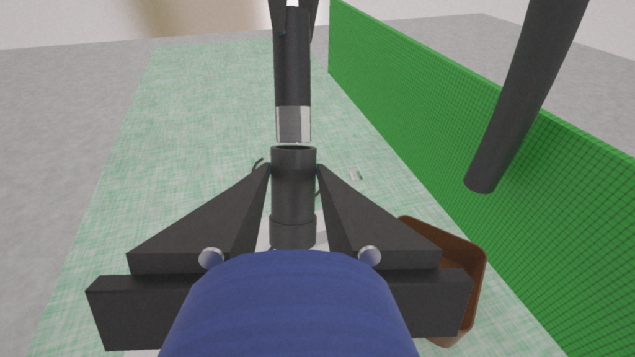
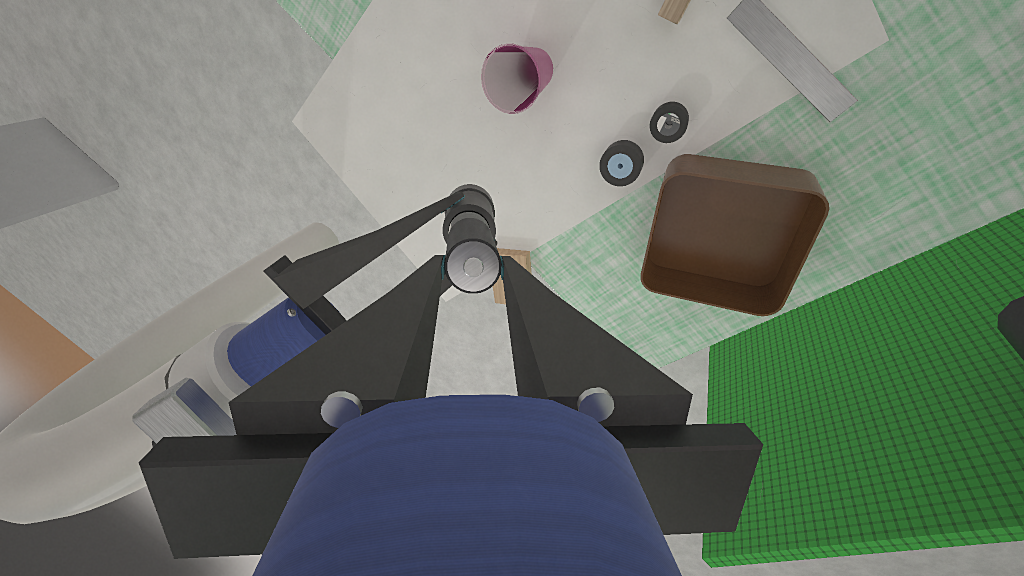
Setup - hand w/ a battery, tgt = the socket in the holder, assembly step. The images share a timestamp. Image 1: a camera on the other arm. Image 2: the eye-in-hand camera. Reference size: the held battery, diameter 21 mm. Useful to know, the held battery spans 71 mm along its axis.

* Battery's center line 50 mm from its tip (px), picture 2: (471, 254)

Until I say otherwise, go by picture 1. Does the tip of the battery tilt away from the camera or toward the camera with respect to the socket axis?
Toward
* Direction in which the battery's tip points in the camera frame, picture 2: [-0.12, -0.32, 0.94]
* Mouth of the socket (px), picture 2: (469, 230)
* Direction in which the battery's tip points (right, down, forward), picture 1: [0.01, 0.98, 0.20]

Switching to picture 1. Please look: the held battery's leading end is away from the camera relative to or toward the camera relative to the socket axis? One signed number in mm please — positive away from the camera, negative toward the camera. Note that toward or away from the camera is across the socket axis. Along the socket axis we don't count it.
0.0
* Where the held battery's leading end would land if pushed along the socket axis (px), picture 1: (293, 147)
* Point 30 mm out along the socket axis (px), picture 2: (468, 246)
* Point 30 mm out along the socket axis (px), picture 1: (294, 95)
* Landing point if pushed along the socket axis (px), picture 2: (469, 230)
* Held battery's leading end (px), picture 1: (293, 142)
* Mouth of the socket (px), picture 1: (293, 147)

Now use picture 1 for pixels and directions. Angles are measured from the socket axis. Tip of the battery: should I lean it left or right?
Left.

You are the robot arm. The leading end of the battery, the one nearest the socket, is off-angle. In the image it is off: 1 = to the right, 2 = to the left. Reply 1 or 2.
1
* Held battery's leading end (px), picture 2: (469, 232)
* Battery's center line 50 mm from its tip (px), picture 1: (291, 52)
